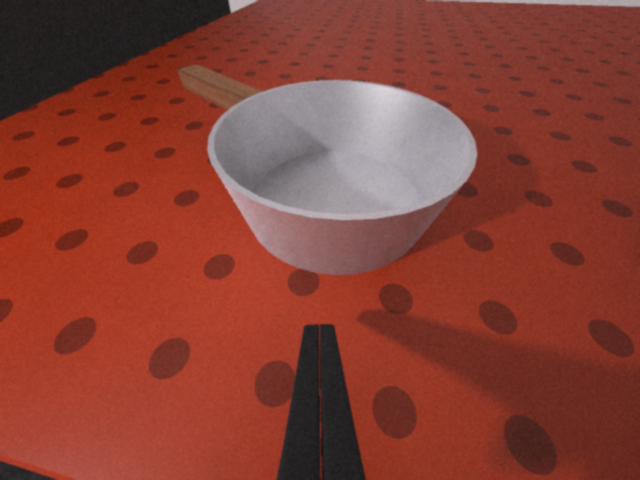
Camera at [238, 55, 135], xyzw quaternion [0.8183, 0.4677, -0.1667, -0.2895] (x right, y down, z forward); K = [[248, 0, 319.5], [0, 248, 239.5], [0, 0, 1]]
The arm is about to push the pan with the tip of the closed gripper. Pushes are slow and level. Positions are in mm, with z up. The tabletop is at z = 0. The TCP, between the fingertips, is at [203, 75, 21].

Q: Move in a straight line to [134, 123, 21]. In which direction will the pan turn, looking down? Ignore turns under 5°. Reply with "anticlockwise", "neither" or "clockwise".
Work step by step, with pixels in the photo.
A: The push goes from [319, 328] to [328, 203].
In the photo, it goes mostly up.
The center of mass is at [330, 174].
The push's line passes through the center of mass.
Pushing up, through the center of mass, slides it with almost no turn.
Answer: neither

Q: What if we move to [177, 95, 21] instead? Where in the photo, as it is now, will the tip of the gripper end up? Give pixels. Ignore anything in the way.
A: [326, 267]
